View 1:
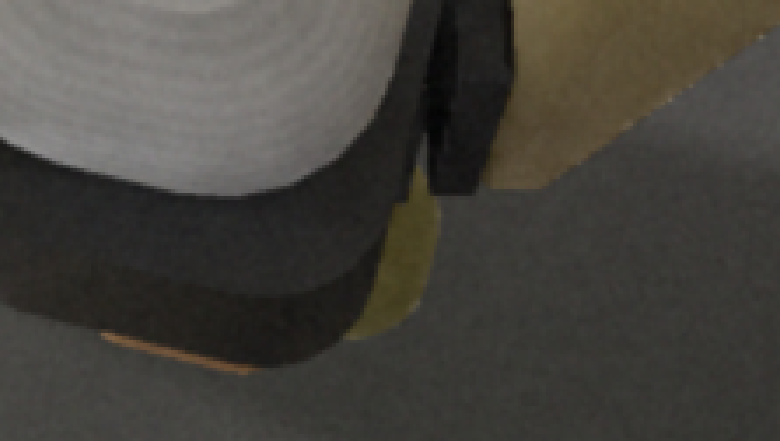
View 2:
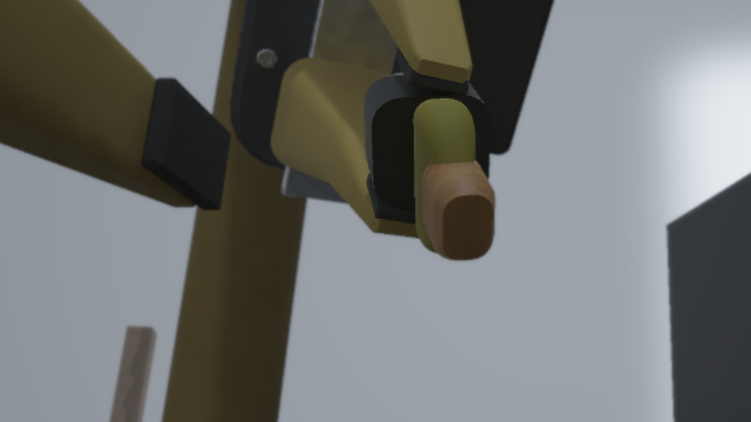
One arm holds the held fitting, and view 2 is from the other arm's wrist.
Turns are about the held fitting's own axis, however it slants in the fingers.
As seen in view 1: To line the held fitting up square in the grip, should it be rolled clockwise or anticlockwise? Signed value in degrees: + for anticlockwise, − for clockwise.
+14

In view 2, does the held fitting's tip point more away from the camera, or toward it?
toward

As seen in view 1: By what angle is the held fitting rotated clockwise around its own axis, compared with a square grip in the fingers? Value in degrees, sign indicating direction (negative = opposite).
+14

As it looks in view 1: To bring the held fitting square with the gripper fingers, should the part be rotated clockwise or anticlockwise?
anticlockwise

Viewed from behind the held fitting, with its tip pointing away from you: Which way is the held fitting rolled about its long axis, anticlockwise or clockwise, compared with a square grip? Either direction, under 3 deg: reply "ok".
clockwise
